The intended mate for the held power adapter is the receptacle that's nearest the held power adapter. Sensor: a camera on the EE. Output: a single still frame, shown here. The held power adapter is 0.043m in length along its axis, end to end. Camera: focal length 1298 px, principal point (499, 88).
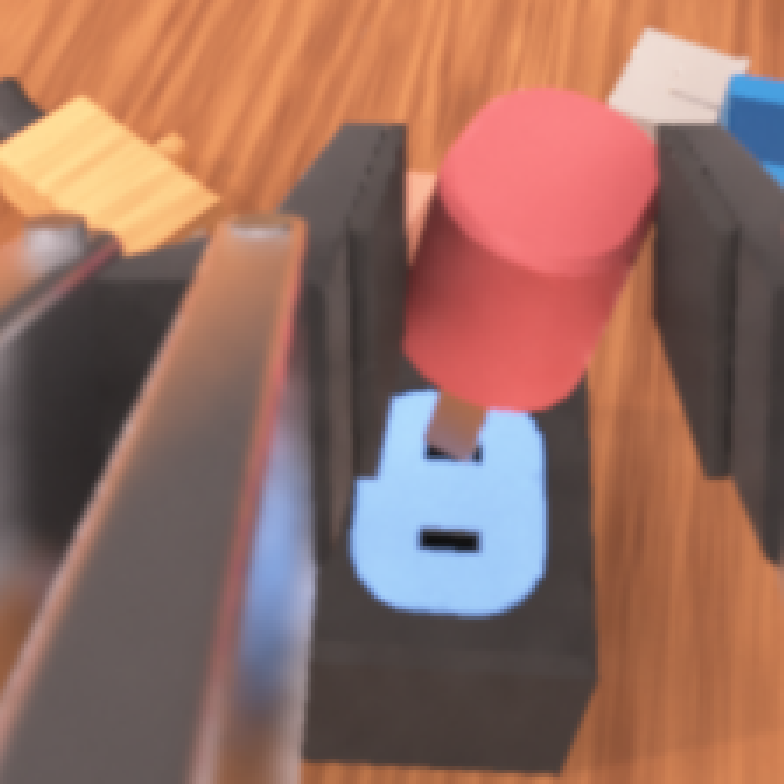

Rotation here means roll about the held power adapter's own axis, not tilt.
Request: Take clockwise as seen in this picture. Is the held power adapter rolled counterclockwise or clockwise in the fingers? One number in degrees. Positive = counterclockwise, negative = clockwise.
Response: -23

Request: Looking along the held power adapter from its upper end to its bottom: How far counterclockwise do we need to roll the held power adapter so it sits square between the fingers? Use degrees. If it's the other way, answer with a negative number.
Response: +23
